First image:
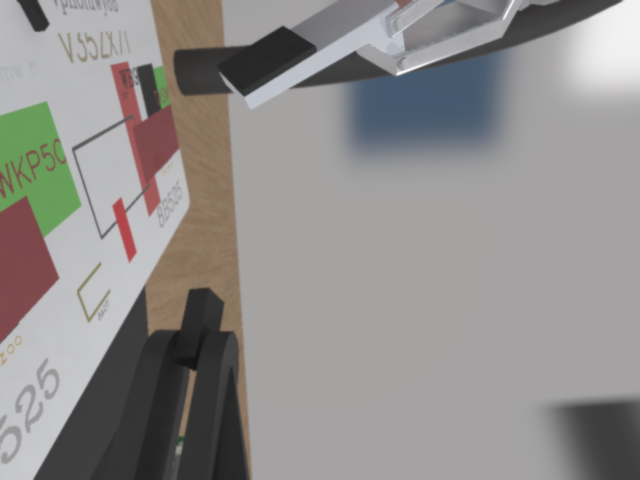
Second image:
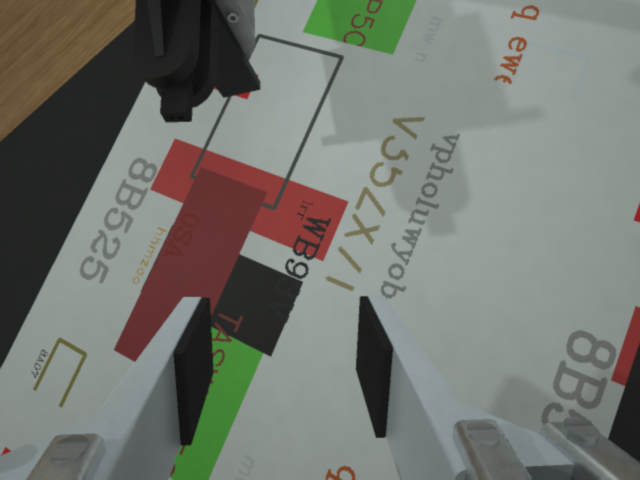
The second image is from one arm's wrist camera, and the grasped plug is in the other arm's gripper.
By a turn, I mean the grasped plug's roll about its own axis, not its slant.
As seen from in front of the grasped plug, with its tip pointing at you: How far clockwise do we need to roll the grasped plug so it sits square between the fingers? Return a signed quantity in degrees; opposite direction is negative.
-15
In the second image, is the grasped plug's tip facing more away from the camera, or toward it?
Toward
